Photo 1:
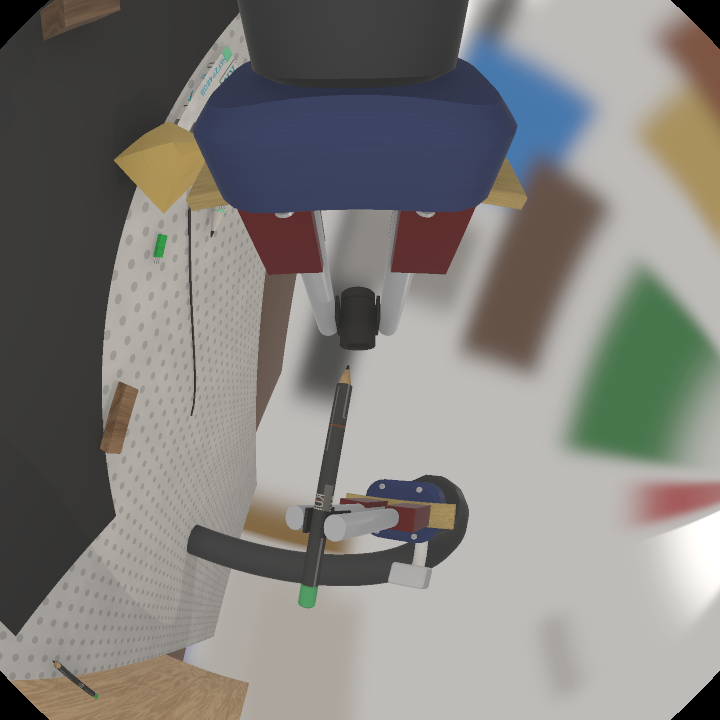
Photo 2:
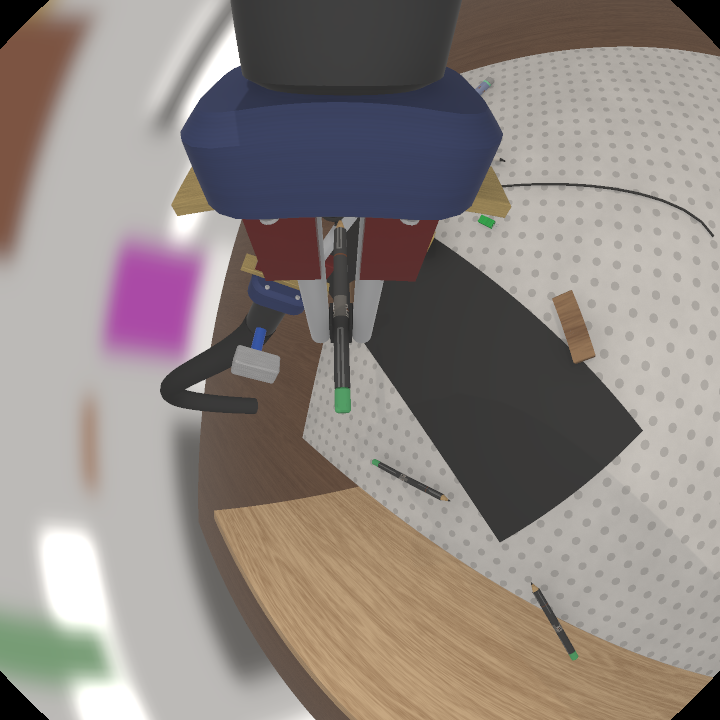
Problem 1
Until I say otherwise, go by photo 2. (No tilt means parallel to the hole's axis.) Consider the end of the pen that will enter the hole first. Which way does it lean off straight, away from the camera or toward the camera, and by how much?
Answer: Toward the camera, 15°

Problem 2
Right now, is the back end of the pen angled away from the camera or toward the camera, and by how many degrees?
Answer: Away from the camera, 15 degrees

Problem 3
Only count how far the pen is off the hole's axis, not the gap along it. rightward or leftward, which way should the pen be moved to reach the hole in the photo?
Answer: leftward

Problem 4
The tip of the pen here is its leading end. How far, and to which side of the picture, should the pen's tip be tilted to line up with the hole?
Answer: 2° to the right

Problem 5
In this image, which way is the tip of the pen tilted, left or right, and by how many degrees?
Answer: Left, 2 degrees
